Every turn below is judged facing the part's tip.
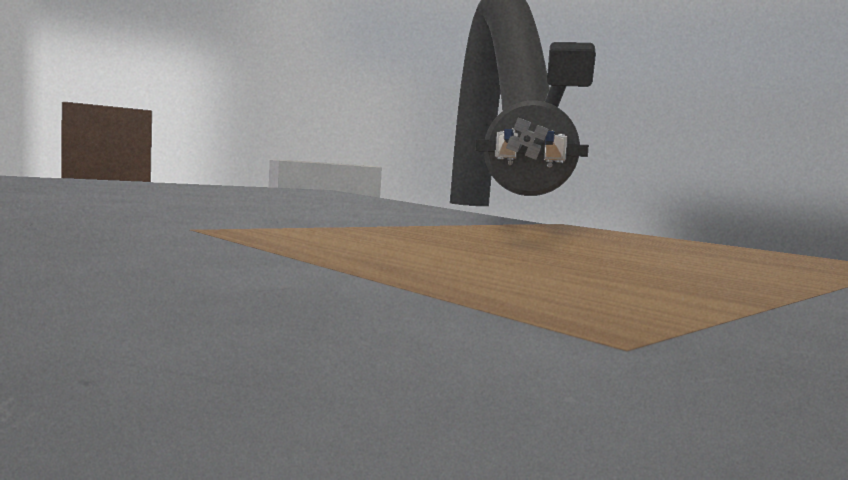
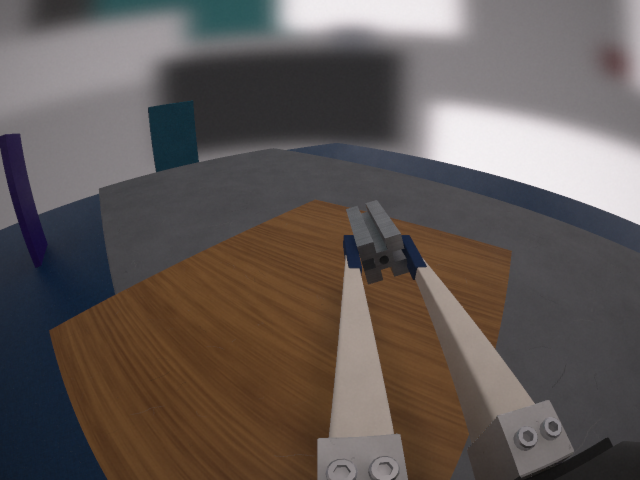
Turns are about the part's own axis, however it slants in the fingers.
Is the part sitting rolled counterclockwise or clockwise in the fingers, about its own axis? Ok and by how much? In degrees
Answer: 18.0 deg clockwise
